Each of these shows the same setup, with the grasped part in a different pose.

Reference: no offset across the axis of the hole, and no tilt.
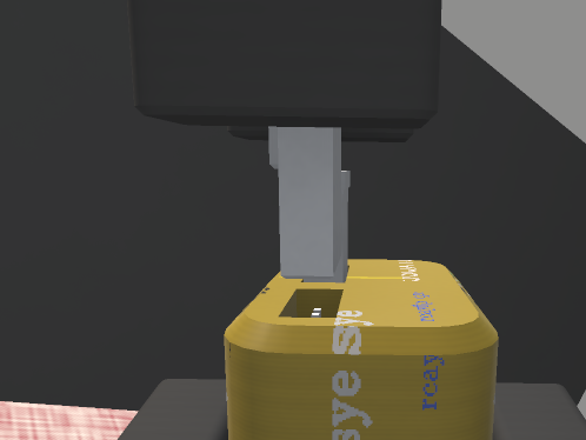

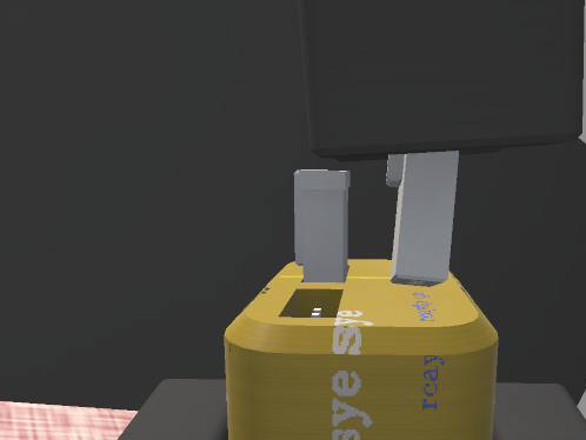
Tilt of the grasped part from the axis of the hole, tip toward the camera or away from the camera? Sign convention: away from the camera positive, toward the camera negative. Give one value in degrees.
-14

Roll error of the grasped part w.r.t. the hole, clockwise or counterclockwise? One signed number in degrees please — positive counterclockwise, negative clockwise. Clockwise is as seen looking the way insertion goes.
0

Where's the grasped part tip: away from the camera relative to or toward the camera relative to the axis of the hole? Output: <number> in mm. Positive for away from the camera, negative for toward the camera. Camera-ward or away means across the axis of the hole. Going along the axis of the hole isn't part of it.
-1

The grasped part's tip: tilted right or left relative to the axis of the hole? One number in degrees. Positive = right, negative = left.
-5

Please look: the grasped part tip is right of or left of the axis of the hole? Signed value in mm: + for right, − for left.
10

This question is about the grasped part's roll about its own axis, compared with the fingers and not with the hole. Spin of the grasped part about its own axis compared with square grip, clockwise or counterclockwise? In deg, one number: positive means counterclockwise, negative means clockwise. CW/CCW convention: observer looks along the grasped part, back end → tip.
-1
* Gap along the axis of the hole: 2 mm

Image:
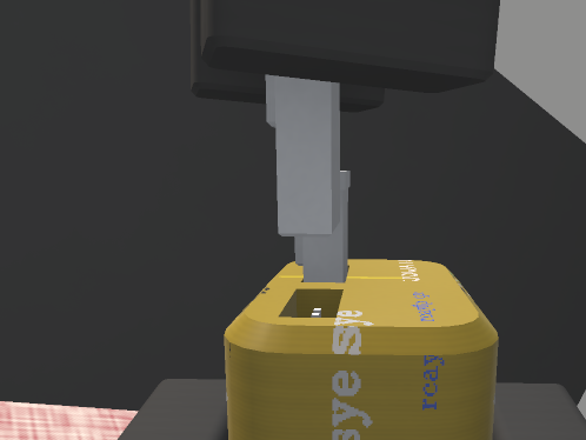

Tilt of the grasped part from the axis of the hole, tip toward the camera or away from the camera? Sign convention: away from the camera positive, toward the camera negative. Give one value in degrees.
0

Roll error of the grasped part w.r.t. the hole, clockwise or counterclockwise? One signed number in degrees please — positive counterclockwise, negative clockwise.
0

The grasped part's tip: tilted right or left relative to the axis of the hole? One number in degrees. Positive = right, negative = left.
0

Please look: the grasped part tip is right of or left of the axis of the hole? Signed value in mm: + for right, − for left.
0
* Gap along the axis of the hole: 7 mm

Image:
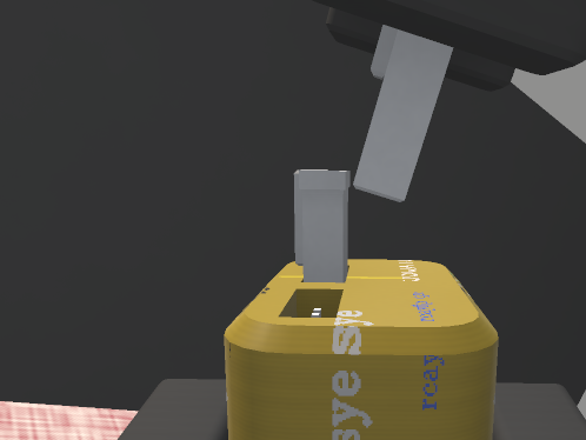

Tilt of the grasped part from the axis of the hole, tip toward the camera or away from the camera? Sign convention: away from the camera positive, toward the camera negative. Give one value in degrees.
6

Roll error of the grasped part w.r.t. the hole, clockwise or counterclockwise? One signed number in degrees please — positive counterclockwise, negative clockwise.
-1

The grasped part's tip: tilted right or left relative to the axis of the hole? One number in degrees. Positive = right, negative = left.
-16

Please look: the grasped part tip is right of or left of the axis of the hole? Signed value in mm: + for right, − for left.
6
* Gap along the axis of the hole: 11 mm

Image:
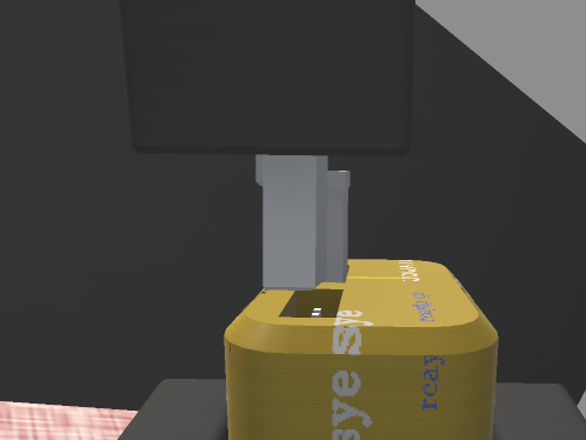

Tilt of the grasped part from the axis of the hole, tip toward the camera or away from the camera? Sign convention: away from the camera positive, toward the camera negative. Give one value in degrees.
-7

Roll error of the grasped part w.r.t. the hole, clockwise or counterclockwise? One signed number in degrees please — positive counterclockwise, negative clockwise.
0

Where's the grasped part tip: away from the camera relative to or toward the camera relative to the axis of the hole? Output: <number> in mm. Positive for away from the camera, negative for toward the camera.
0

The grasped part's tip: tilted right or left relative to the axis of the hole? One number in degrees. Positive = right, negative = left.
-1

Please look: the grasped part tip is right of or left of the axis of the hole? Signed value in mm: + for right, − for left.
-2

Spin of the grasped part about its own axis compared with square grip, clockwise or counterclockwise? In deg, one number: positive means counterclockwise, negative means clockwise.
0
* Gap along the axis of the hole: 2 mm

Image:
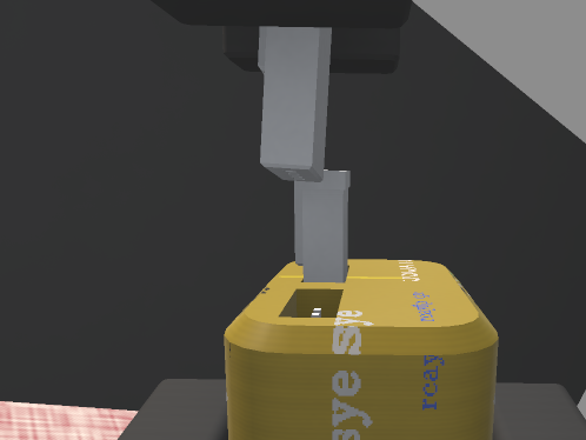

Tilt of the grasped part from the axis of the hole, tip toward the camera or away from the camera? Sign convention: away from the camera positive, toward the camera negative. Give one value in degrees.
-7

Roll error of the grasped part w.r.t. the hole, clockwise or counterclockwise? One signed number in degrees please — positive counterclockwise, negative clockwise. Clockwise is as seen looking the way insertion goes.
0

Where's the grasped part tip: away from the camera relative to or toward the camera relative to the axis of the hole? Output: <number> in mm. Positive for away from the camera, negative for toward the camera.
3

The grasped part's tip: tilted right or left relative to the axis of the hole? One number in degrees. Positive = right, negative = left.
-4

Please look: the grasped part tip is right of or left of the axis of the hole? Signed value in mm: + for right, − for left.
-2
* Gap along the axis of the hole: 12 mm
